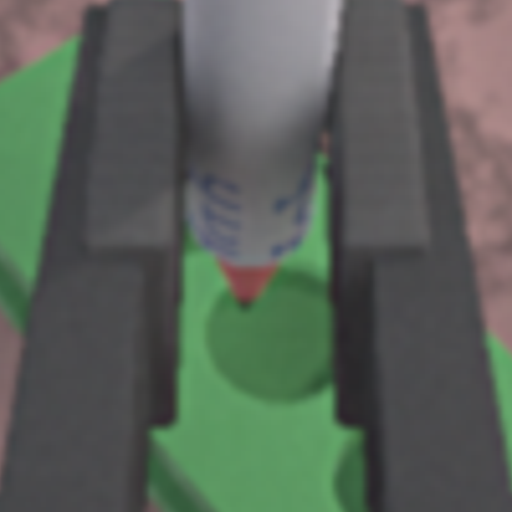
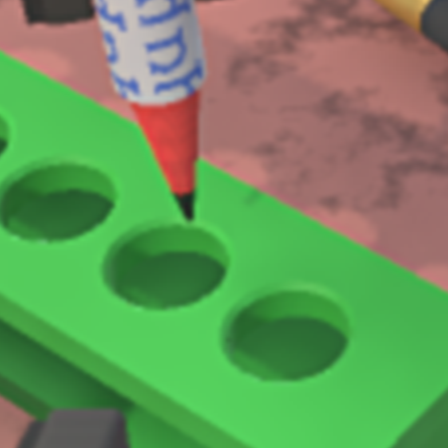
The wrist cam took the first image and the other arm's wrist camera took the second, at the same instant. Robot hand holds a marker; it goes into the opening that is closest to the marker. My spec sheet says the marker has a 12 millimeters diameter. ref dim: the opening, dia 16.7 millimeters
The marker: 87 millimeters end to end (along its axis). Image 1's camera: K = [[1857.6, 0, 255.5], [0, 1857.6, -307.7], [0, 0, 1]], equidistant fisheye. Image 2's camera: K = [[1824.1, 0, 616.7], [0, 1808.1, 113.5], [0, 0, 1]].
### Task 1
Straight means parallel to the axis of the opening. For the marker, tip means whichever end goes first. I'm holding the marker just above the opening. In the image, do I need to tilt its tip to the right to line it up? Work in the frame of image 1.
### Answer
Yes
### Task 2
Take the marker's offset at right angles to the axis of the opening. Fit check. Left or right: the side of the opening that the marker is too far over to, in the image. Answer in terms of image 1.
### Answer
Left
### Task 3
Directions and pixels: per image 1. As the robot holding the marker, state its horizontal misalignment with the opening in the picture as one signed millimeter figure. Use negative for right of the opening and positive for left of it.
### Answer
+3.9 mm
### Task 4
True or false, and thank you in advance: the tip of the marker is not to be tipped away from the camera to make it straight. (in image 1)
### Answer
True
